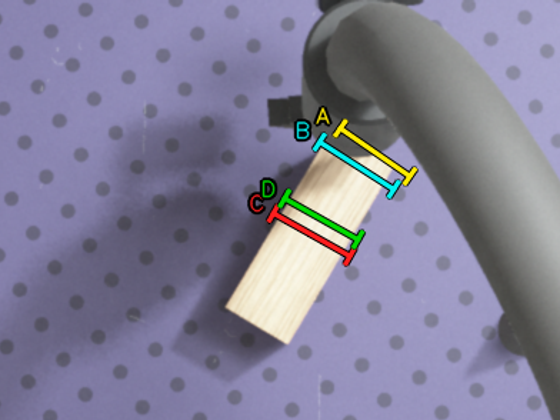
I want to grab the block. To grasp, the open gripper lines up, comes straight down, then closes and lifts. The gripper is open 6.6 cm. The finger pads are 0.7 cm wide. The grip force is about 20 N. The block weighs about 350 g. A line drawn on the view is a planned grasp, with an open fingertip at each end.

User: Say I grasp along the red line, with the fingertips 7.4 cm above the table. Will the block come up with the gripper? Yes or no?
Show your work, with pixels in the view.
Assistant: Open fingertips: [273, 213] and [350, 256]
Way in: clear.
Between the pads: nothing. They close 0.6 cm short of it.
Answer: No
